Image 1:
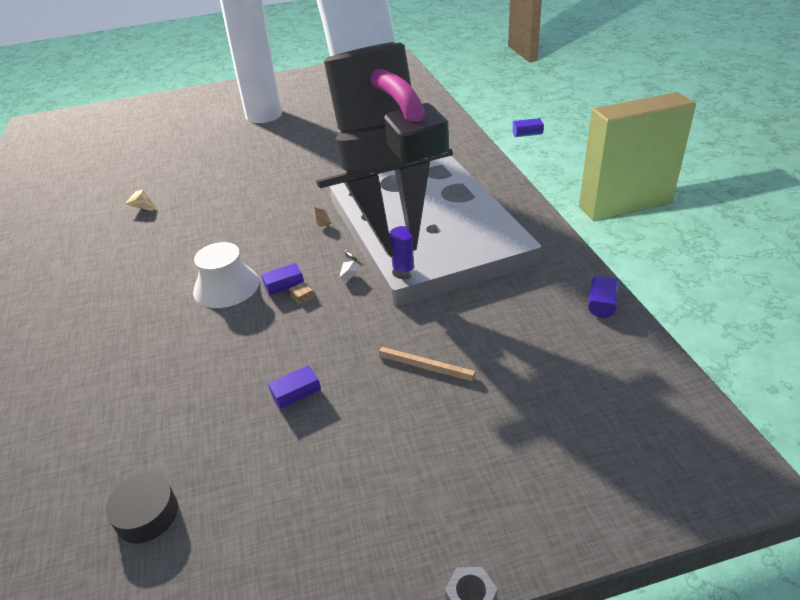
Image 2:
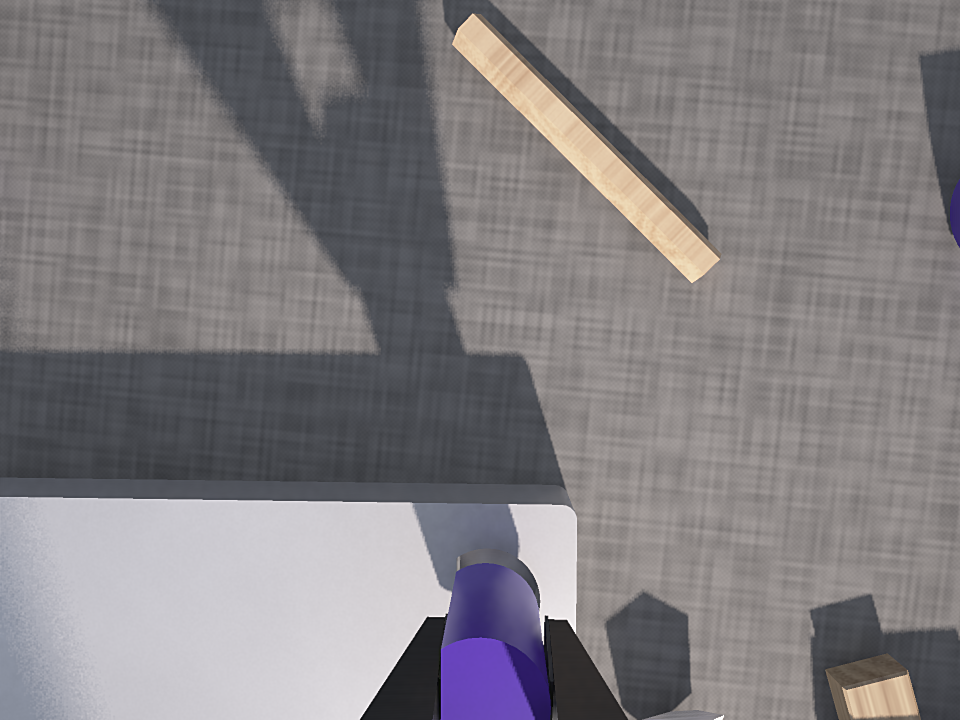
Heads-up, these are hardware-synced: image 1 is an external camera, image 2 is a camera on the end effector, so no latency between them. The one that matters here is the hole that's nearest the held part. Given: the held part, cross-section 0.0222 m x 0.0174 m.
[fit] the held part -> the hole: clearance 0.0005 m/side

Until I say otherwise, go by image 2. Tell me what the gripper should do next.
It's lined up and straight, so guide it straight in.
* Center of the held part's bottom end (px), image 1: [404, 264]
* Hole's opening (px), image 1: [404, 271]
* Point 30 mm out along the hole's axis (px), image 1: [402, 244]
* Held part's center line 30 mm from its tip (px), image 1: [402, 237]
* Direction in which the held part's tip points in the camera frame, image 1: [0.08, 0.77, 0.64]
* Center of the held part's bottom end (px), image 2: [486, 615]
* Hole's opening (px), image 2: [487, 600]
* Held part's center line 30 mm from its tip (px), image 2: [481, 690]
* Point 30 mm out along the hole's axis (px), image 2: [483, 667]
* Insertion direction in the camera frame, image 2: [0.03, -0.04, 1.00]
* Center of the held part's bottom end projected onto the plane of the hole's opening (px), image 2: [486, 601]
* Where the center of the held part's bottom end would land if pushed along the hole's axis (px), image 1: [404, 271]
